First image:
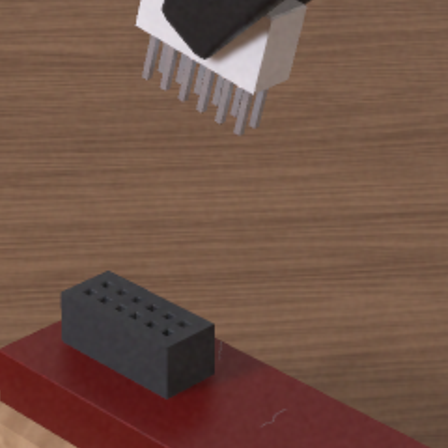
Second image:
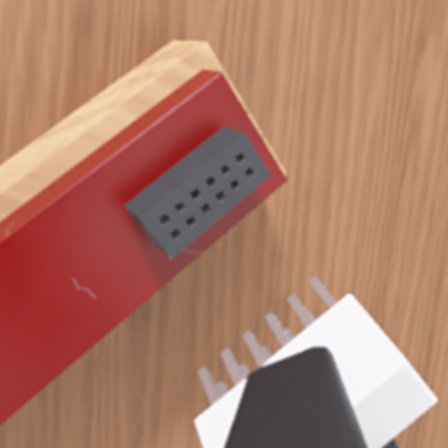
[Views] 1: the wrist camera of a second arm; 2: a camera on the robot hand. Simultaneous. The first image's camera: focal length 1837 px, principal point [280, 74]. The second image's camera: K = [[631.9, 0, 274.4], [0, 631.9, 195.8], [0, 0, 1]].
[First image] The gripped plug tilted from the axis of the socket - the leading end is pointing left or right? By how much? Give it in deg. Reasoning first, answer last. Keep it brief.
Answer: Leading end at [199, 101]
10 mm back along its center line: [213, 41]
If it were straight, that would be at [200, 36]
The difference has a component of 13.7 px right
At about 7.1 px/mm, that's 13.7 / 7.1 = 1.9 mm
Its rear end leans asin(1.9 / 10) = 11° that way, so its leading end points left
=> left, 11°
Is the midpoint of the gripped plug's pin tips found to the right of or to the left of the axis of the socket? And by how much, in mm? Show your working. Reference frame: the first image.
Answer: Leading end at [199, 101], socket at [136, 307]
Gap along the axis ≈ 37.6 mm
Pushed straight in, it lands at [199, 330]
Its miss has a component of 62.9 px right
Scale that way ≈ 6.57 px/mm
Offset = 62.9 / 6.57 = 9.6 mm
=> right, 9.6 mm
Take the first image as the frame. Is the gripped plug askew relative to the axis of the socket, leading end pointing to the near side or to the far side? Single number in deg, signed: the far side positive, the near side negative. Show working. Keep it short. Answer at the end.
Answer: If it were straight, the gripped plug would be seen about 67° from end-on
It's seen about 61° from end-on
Its rear end leans 67 - 61 = 6° to the near side, so its leading end points to the far side
=> 6
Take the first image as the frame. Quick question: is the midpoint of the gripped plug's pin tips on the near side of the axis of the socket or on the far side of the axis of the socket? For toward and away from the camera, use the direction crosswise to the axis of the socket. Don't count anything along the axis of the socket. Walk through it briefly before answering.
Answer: The first image: leading end at [199, 101], socket at [136, 307]
The second image: leading end at [266, 333], socket at [208, 195]
Let g be the gap along the axis, d the offset away from the first image's camera, and s the offset to the right in the first image
s ≈ 9.6 mm
In the first image it looks 29.1 mm out along the axis: 0.87 g + 0.49 d - 0.01 s = 29.1
In the second image it looks 14.7 mm out along the axis: 0.46 g + 0.82 d + 0.34 s = 14.7
Solving: g = 37.6 mm, d = -7.1 mm
=> near side
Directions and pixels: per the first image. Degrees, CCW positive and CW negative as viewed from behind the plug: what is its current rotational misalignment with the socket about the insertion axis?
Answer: 6°
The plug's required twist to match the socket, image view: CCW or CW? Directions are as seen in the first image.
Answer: CW
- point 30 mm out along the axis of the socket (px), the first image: [134, 129]
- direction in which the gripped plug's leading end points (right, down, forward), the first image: [-0.22, 0.86, 0.47]
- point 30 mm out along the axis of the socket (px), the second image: [296, 243]
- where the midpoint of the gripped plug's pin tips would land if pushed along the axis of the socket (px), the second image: [163, 246]
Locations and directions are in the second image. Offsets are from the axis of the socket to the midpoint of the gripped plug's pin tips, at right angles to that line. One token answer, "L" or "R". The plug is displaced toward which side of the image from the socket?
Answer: L
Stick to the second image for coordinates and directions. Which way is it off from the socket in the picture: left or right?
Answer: Left
